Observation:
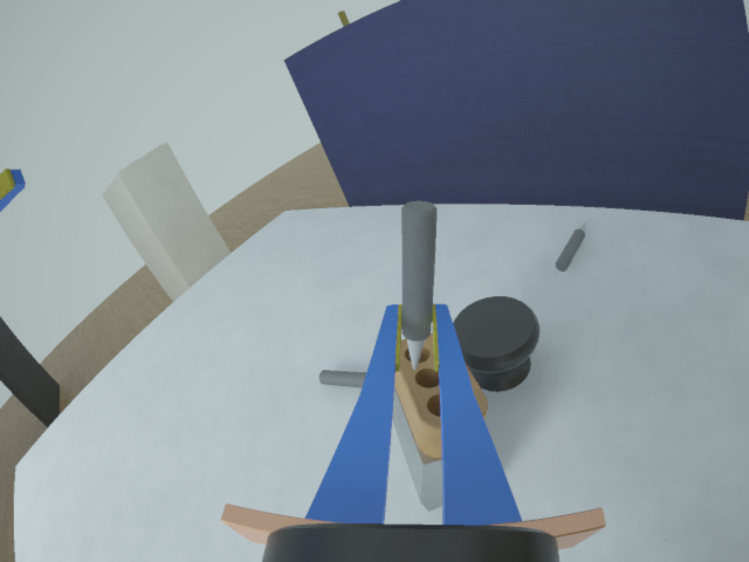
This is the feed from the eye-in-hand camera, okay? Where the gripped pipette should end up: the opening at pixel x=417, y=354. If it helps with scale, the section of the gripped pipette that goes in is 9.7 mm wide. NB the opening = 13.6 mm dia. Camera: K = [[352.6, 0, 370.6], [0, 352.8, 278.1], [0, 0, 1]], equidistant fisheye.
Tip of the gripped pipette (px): (414, 368)
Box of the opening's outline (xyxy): [404, 345, 430, 362]
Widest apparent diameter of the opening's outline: 26 px
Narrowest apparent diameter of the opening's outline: 17 px
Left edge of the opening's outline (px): (404, 354)
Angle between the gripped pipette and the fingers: 93.2°
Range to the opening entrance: 18.6 cm
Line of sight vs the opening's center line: 47.3°
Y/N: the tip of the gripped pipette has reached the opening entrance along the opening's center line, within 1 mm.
Yes
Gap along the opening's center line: 0 mm
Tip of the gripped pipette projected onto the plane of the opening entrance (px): (414, 368)
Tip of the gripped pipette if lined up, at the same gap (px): (417, 353)
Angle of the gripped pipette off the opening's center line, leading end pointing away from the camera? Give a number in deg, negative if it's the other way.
+1.5
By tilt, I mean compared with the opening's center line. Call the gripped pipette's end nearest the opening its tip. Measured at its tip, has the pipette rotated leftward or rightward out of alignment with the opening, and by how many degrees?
Leftward, 1.9°
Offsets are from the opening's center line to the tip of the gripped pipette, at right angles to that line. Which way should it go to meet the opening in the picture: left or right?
Right
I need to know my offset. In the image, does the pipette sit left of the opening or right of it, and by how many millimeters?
Left of it, 1 mm
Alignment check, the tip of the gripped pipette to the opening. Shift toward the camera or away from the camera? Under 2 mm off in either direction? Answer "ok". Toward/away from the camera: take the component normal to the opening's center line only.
Away
